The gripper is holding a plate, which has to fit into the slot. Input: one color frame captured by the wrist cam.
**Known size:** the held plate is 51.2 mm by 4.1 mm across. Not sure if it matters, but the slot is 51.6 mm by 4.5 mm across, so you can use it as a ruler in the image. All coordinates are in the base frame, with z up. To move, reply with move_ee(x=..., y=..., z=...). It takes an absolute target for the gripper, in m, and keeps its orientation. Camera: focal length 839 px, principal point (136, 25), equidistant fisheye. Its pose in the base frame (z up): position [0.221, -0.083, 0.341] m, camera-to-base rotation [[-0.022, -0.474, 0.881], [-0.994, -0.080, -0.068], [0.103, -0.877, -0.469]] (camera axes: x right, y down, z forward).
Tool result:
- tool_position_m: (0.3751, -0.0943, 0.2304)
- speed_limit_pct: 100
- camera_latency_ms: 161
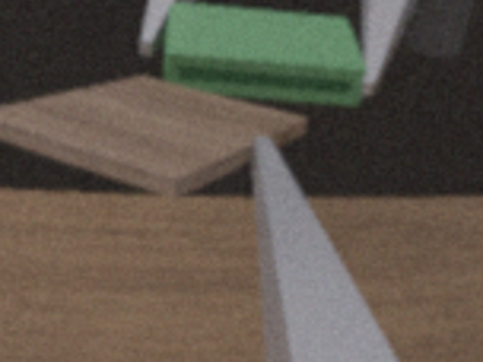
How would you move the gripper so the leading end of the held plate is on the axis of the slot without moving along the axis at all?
move_ee(x=0.3740, y=-0.1082, z=0.2314)

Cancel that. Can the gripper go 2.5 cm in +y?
move_ee(x=0.3751, y=-0.0693, z=0.2304)
